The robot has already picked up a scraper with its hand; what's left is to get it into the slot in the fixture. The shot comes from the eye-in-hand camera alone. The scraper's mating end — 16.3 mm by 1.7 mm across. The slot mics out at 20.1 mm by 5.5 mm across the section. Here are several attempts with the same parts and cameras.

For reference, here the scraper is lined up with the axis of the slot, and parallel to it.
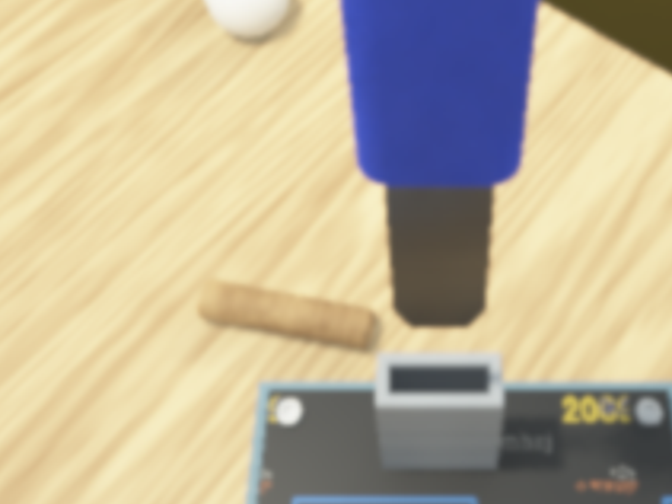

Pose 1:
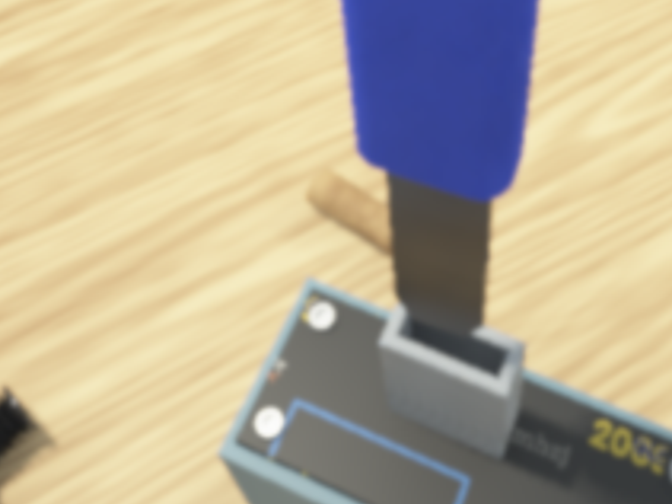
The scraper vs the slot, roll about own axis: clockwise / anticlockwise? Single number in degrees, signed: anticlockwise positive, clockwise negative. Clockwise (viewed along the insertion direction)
3

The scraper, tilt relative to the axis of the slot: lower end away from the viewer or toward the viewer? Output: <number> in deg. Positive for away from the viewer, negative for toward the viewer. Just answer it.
-2

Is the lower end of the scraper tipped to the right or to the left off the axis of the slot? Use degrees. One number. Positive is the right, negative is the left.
-1

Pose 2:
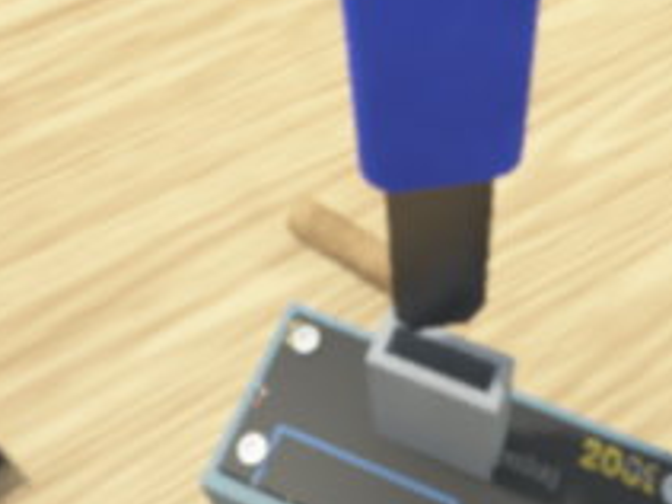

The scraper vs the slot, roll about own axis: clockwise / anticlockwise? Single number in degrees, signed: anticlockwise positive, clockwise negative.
30

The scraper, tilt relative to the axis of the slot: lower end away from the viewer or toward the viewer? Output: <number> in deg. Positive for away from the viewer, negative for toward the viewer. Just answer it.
0

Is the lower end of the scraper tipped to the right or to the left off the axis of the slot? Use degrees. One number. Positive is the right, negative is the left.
0

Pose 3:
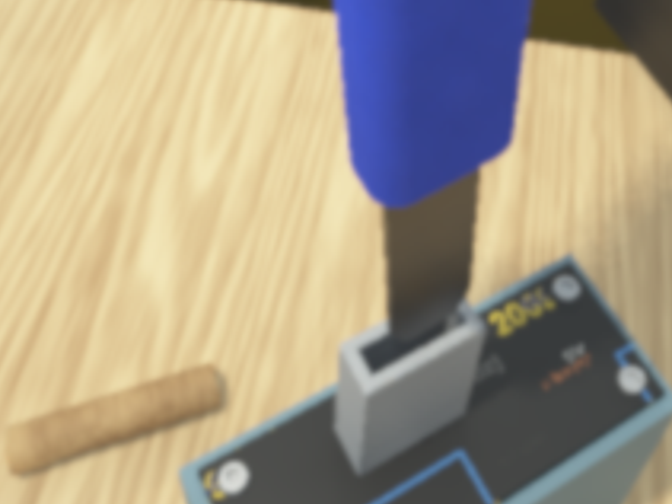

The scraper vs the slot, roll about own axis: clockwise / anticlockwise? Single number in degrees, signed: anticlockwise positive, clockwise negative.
0

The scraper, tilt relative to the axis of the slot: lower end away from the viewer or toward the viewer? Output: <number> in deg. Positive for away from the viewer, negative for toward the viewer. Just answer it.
4

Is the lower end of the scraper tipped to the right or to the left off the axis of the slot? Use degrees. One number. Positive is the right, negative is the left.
4

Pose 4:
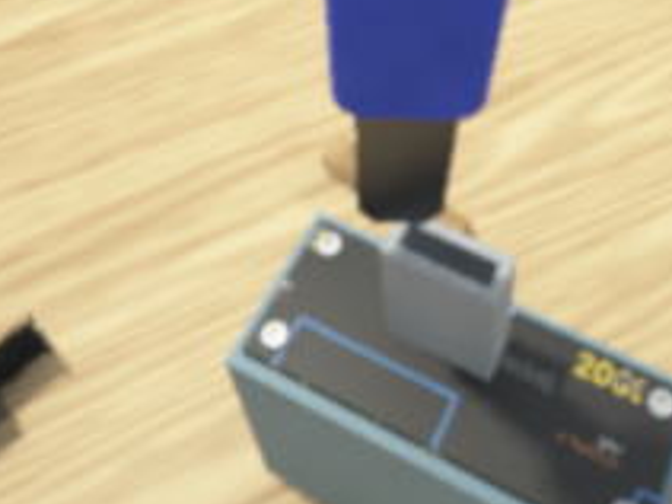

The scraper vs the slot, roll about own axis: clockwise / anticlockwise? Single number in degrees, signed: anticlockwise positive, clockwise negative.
26

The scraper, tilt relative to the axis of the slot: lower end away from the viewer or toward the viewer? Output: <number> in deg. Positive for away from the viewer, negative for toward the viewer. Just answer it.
9

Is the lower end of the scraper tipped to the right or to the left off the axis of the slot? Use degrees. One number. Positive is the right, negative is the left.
-3

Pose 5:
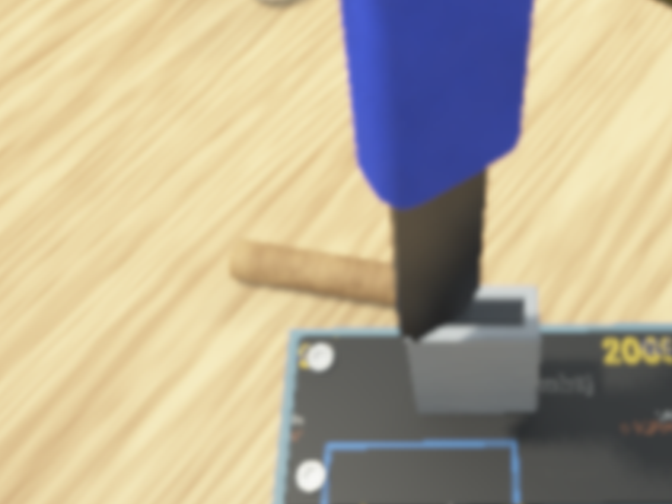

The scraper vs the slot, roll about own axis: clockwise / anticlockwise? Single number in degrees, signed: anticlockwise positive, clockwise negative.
31

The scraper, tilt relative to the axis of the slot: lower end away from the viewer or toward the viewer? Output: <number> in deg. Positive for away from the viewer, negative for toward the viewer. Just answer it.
0

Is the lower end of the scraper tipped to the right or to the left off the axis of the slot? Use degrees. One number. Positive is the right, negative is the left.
-2

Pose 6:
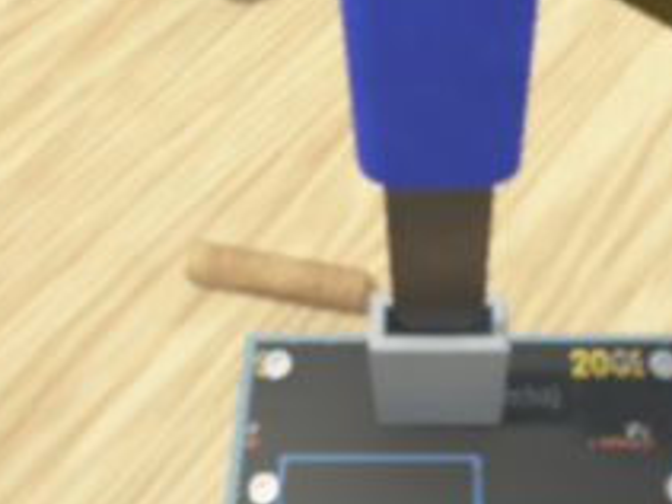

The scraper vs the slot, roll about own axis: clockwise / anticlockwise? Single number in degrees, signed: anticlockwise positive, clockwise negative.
0

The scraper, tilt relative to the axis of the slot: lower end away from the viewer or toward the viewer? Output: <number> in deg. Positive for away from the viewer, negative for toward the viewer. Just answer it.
0

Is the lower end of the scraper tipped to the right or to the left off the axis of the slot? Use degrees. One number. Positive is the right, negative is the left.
0

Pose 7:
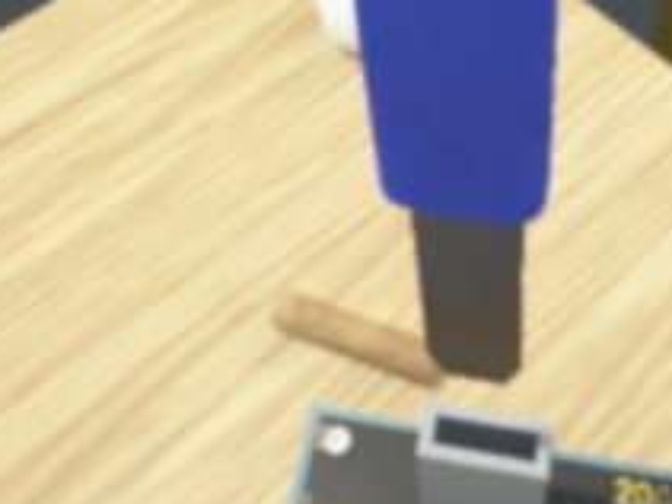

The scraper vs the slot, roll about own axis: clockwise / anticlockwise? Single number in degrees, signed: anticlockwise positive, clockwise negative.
-2

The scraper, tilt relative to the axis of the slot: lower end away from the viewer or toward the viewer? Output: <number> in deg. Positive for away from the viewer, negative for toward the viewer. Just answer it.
-3

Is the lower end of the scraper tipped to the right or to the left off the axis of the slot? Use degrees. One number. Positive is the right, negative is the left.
2
